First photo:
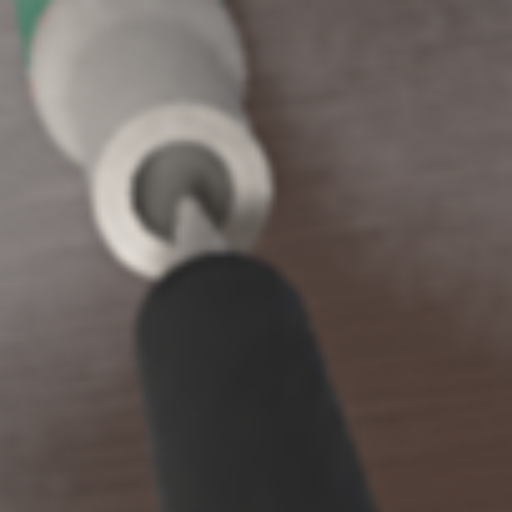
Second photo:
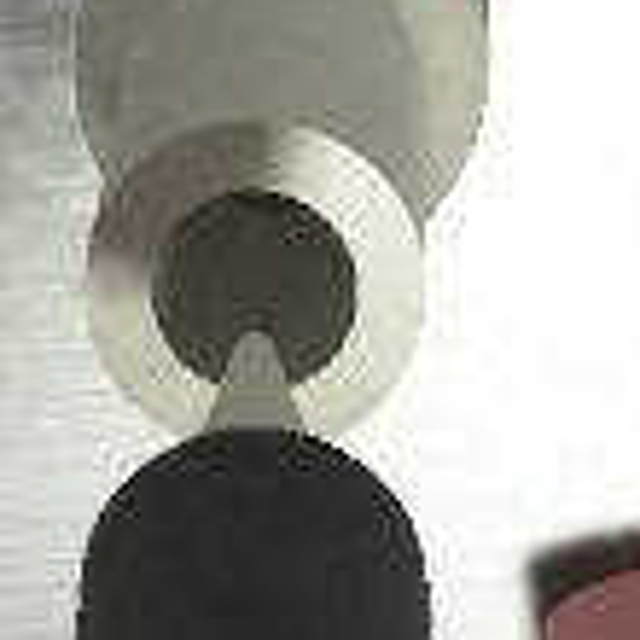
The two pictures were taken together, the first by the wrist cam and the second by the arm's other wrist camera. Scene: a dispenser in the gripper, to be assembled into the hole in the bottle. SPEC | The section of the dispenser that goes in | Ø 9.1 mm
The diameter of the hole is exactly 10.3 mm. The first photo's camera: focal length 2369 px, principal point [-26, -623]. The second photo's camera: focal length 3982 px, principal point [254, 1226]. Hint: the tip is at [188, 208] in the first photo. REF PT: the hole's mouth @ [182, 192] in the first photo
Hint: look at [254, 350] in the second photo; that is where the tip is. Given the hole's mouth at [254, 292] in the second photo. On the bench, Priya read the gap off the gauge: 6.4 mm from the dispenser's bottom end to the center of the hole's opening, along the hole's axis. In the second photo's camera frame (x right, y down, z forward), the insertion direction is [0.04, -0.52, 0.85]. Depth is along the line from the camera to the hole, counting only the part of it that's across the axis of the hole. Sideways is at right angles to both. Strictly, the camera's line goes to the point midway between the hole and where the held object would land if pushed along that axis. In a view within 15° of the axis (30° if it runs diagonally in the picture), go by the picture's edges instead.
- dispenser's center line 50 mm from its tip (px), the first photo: [250, 448]
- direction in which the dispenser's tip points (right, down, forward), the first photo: [0.00, 0.00, 1.00]
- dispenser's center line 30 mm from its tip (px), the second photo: [254, 588]
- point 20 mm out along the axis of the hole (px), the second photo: [237, 434]
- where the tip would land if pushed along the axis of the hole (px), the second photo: [259, 307]
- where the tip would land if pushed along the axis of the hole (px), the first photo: [180, 184]
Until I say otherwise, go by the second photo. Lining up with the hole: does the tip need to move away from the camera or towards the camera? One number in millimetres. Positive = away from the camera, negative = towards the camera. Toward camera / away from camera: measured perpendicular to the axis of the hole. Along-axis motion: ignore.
-1
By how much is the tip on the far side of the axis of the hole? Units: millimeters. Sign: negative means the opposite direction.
1
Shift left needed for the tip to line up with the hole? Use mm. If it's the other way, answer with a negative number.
0
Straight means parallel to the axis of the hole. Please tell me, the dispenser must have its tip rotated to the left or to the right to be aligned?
To the right.
